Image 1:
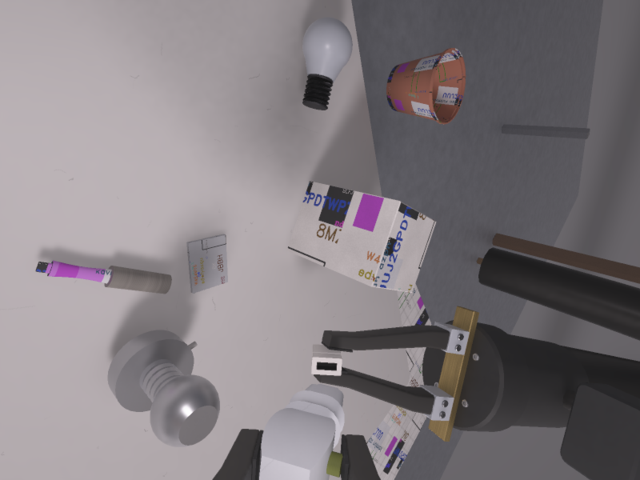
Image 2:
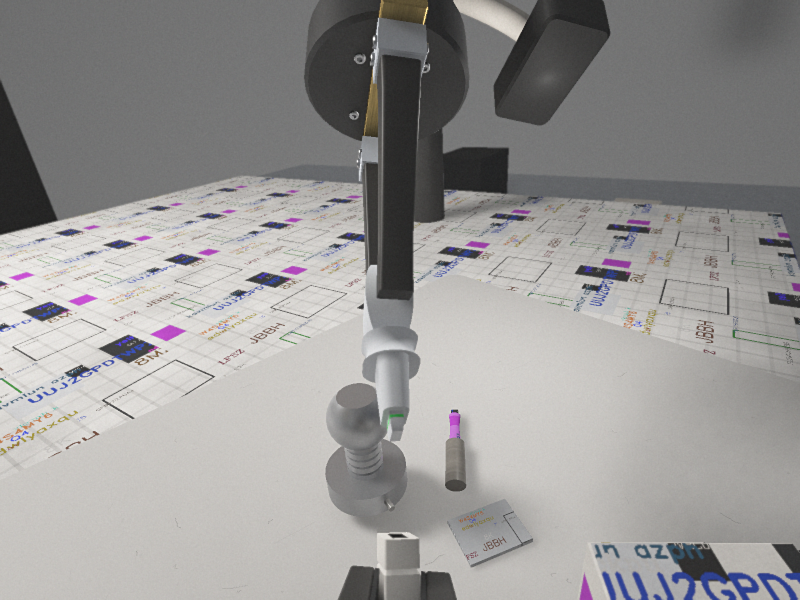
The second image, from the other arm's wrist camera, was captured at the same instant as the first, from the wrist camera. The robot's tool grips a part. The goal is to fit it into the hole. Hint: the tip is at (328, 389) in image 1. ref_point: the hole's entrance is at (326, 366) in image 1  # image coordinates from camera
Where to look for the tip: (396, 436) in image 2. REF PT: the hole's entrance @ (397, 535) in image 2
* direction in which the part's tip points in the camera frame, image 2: [0.08, 0.80, -0.59]

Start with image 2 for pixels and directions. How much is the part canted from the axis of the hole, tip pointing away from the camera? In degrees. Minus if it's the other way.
-14.6

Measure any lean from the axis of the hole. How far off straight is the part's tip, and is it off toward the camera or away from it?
14.6°, toward the camera

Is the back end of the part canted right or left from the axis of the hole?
left

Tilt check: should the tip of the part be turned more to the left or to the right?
left
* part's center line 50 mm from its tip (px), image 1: (298, 449)
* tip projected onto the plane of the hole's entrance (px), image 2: (396, 535)
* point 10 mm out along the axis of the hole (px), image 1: (327, 373)
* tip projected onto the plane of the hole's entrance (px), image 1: (326, 366)
